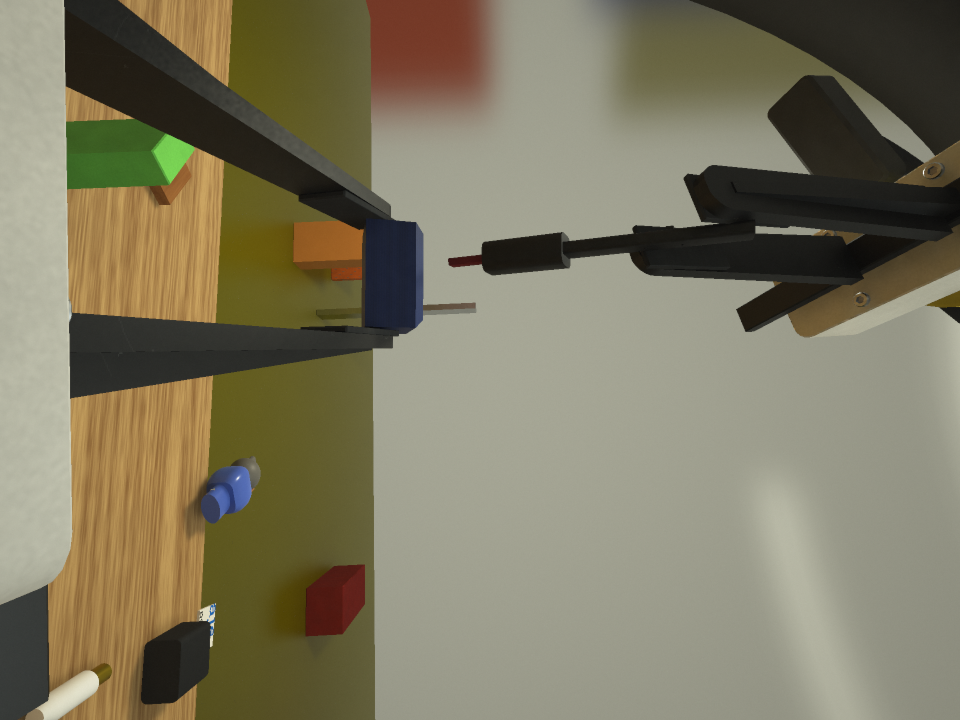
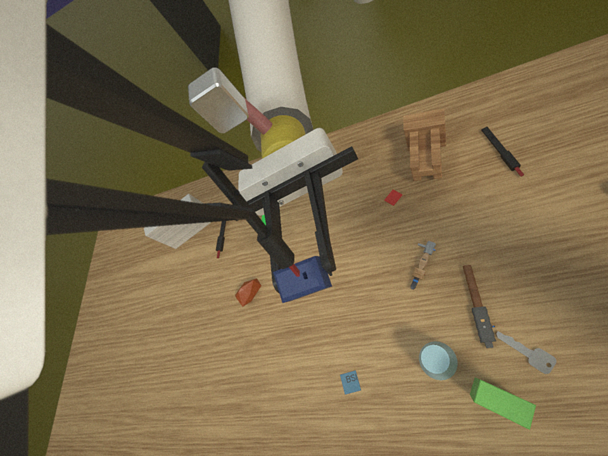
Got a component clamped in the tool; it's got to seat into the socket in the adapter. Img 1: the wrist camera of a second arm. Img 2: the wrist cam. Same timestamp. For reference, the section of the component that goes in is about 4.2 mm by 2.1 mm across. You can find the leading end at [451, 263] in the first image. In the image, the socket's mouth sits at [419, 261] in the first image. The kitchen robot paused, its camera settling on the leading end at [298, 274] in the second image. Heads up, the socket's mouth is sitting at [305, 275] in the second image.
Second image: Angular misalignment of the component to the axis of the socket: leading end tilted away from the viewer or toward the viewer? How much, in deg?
12 deg toward
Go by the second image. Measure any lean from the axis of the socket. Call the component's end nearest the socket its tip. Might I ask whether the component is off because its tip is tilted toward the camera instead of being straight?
Yes
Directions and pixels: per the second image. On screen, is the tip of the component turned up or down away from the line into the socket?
down
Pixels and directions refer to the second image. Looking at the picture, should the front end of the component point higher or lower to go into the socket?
higher
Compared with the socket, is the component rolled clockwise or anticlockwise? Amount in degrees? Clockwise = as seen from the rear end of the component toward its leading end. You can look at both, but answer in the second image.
Can't tell exactly from this view: probably between 26 deg clockwise and 6 deg anticlockwise. I'd look again from closer, or from another side.
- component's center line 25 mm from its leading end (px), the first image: [531, 254]
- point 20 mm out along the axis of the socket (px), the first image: [484, 266]
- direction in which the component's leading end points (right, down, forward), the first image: [-0.92, 0.03, 0.39]
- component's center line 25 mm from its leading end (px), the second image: [274, 245]
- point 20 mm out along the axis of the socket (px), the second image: [291, 276]
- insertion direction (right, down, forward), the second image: [0.36, 0.12, 0.92]
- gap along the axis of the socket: 9.2 mm
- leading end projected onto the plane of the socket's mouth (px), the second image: [304, 273]
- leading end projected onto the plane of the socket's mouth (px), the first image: [420, 261]
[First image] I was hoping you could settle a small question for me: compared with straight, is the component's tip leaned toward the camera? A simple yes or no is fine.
No
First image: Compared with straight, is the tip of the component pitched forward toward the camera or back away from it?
The tip is pitched back away from the camera.
